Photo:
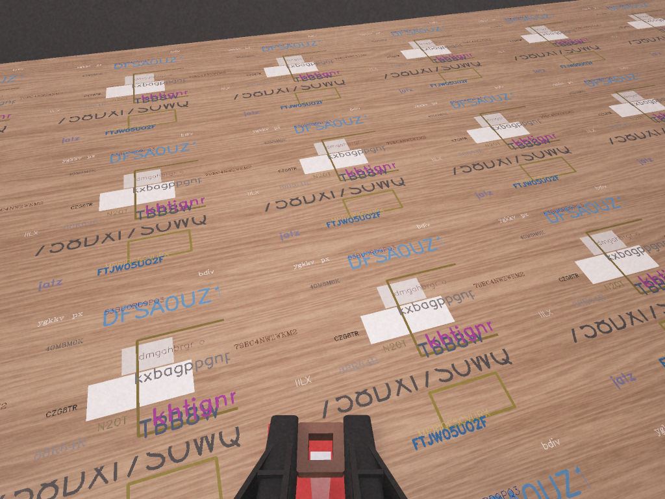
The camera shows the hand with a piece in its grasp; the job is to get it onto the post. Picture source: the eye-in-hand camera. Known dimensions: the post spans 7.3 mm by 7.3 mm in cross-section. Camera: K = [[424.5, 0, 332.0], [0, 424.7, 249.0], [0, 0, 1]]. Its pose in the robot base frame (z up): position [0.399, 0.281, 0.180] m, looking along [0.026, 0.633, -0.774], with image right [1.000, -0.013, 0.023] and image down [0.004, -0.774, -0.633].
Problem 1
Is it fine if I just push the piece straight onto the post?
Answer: Yes. It's lined up and straight, so guide it straight on.

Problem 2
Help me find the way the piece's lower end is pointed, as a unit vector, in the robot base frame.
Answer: [0.00, 0.00, -1.00]
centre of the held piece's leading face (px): (320, 453)
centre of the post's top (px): (320, 462)
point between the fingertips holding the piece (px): (320, 436)
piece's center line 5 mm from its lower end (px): (320, 449)
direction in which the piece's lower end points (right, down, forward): [-0.02, 0.63, 0.77]

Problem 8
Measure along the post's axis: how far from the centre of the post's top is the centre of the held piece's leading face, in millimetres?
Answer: Can't tell exactly from nearly end-on: about 7 to 25 mm. A side view would help.
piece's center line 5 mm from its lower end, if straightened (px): (320, 449)
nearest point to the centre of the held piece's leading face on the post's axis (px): (320, 452)
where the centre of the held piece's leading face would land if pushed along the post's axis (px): (320, 463)
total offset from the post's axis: 0.2 mm
